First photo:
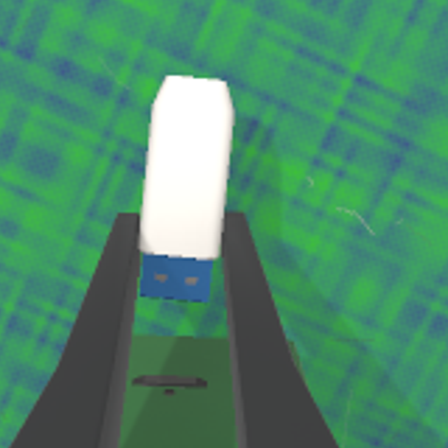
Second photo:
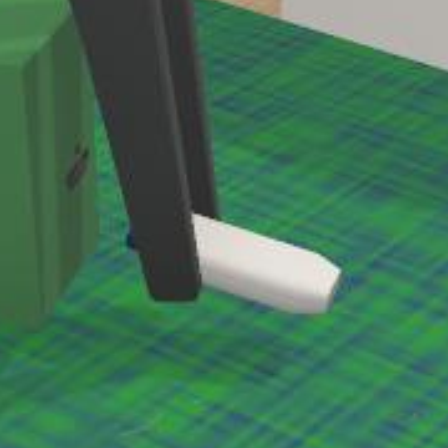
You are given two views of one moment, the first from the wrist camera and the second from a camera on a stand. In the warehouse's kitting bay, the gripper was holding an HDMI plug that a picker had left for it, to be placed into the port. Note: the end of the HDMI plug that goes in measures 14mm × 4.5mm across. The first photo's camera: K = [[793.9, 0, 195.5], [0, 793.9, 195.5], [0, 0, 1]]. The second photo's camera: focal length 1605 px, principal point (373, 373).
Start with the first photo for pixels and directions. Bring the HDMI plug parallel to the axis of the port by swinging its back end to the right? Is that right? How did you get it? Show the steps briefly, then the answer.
Leading end at (173, 298)
30 mm back along its center line: (189, 150)
If it were straight, that would be at (179, 152)
The difference has a component of 10.1 px to the right
At about 5.05 px/mm, that's 10.1 / 5.05 = 2.0 mm
Its back end leans asin(2.0 / 30) = 4° that way, so its leading end points to the left
Answer: no

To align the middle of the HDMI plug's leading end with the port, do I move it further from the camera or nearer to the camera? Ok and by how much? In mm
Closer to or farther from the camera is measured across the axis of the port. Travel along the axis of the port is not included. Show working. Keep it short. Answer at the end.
The first photo: leading end at (173, 298), port at (170, 381)
The second photo: leading end at (136, 228), port at (77, 171)
Let g be the gap along the axis, d the offset away from the first photo's camera, and s the offset to the right in the first photo
s ≈ 0.1 mm
In the first photo it looks 16.4 mm out along the axis: 0.9 g + 0.43 d = 16.4
In the second photo it looks 10.5 mm across the axis (down is positive): 0.87 d + 0.49 s = 10.5
Solving: g = 12.5 mm, d = 12.0 mm
Answer: 12.0 mm nearer

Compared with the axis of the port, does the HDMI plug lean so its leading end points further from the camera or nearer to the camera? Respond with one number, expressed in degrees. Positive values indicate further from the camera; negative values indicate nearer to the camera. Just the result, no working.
-10
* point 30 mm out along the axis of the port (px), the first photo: (175, 229)
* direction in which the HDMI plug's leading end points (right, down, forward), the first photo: [-0.10, 0.99, 0.04]
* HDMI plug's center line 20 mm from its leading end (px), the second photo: (224, 256)
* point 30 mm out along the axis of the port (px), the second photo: (216, 188)
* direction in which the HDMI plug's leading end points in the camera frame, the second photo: [-0.95, -0.31, 0.07]
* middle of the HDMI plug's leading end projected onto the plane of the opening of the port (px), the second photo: (80, 220)
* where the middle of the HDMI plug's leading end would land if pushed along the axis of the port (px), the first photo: (171, 355)

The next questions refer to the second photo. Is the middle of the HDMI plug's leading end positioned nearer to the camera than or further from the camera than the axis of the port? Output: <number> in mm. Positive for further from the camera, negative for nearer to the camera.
5.9
